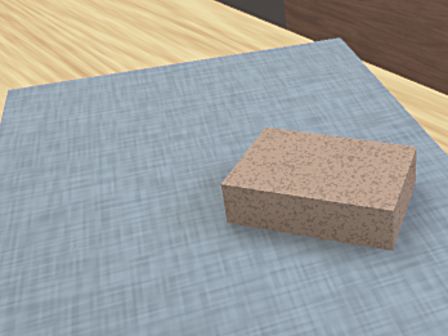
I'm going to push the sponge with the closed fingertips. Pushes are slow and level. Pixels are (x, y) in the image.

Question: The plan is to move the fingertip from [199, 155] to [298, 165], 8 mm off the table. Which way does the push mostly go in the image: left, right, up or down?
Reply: right

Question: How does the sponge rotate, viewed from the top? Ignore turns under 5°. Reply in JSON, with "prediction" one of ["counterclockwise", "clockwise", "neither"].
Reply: {"prediction": "clockwise"}
